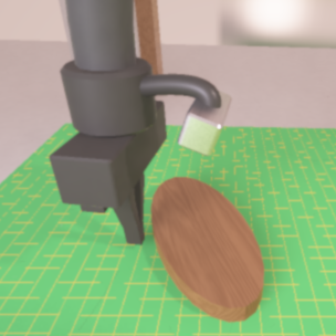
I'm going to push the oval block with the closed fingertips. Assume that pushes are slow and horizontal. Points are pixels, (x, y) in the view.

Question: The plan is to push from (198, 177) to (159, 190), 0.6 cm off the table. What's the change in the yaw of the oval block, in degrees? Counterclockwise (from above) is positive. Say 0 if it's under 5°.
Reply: 15

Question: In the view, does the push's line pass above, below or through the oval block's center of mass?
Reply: Above it

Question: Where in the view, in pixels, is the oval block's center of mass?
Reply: (201, 233)

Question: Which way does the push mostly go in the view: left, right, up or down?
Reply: left
